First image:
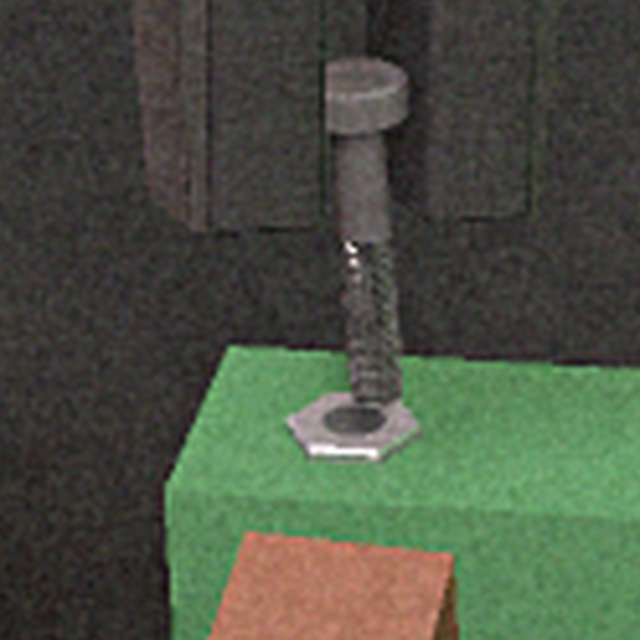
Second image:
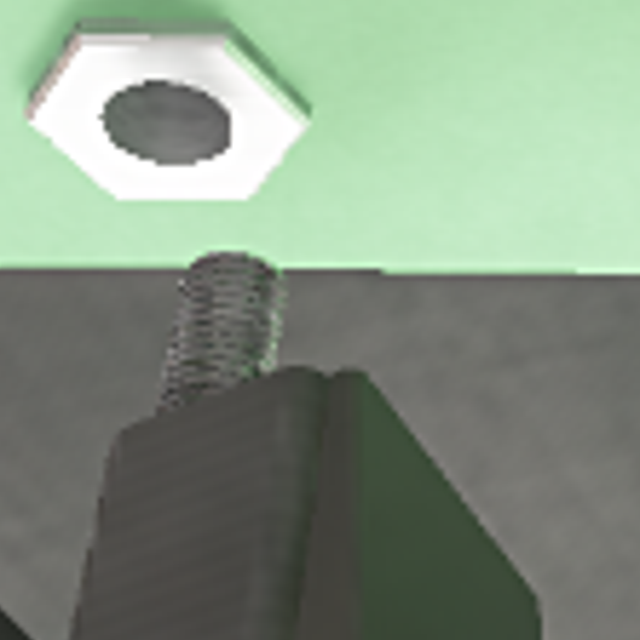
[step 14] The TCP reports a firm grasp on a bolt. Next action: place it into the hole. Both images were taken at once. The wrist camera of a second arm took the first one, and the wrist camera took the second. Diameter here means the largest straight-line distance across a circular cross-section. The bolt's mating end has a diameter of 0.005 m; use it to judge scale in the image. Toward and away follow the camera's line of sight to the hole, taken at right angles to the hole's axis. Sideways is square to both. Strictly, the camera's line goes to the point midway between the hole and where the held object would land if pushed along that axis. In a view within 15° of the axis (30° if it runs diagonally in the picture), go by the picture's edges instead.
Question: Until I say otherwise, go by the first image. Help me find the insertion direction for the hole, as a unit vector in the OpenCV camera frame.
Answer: [-0.04, 0.89, 0.45]
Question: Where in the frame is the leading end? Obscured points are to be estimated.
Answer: [377, 397]
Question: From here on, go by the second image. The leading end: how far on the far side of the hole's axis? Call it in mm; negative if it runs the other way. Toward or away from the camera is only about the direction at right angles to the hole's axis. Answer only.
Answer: +4.5
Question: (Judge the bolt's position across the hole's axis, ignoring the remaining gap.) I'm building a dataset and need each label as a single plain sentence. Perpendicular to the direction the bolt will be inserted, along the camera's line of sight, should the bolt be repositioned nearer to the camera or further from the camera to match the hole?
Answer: It should be repositioned nearer to the camera.
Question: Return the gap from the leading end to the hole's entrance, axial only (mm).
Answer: 5.7 mm
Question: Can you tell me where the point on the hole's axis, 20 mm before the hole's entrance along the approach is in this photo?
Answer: [120, 445]
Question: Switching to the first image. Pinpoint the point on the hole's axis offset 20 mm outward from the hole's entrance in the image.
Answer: [349, 235]
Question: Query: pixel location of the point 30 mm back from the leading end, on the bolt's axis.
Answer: [355, 102]
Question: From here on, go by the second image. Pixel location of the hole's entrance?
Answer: [167, 124]
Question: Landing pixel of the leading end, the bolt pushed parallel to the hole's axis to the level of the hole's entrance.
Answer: [246, 195]
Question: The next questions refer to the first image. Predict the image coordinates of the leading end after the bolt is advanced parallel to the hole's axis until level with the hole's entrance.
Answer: [378, 448]
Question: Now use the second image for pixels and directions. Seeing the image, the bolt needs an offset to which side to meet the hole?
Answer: The left
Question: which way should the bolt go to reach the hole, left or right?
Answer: left
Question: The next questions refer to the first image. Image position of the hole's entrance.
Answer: [354, 420]
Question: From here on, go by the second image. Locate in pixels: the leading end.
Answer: [236, 280]
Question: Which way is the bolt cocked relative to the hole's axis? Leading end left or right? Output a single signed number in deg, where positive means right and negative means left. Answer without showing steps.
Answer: +3
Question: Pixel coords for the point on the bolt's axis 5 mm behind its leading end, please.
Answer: [221, 357]
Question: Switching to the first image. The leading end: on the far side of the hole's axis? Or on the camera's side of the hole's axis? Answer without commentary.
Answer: camera's side
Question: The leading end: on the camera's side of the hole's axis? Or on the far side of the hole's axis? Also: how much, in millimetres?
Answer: camera's side, 5.6 mm
